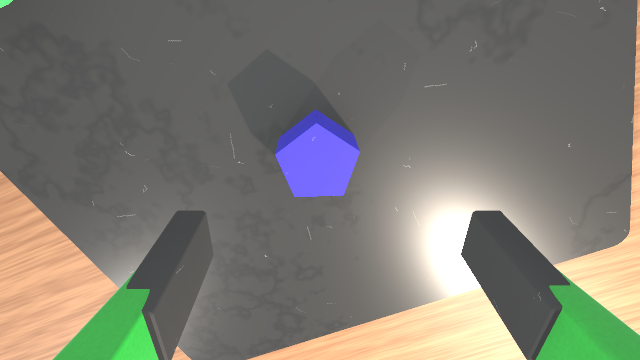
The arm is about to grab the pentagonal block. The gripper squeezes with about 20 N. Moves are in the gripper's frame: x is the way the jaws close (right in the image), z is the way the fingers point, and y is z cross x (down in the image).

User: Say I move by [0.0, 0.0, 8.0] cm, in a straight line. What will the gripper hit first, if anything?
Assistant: The table

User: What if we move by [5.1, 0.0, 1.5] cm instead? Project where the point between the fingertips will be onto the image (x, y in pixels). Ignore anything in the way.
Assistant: [469, 210]

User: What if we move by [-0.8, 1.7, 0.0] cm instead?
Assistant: [315, 272]

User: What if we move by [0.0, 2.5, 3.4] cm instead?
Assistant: [331, 234]

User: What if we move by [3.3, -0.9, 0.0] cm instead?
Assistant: [439, 210]
